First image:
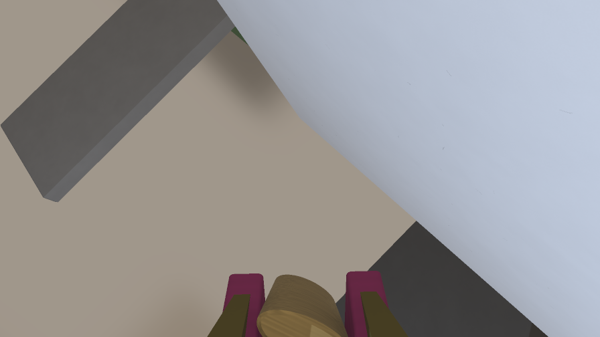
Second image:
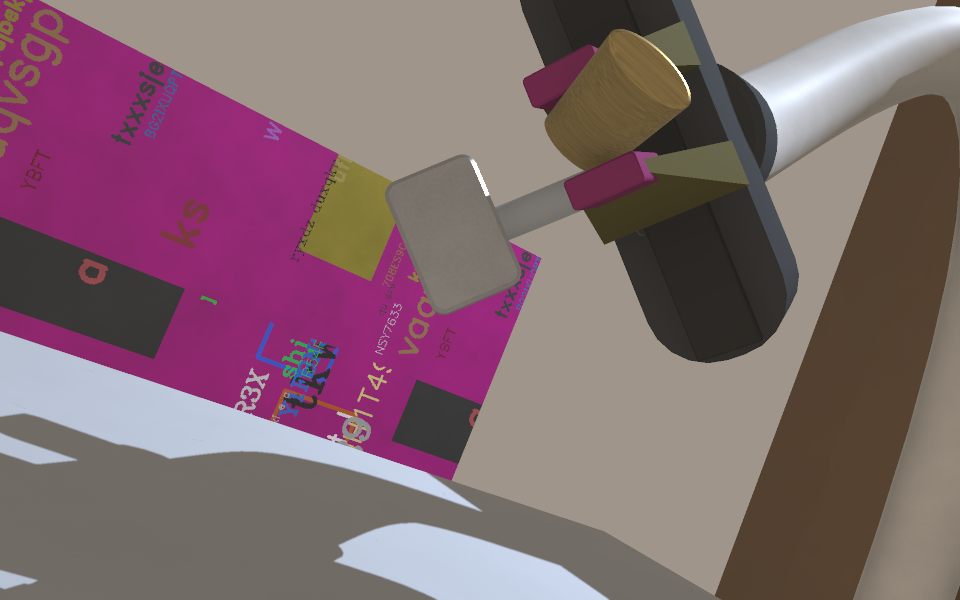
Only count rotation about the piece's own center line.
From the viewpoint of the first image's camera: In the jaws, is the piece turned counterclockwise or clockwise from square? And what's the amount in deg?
26° clockwise
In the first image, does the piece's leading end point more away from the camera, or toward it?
Away
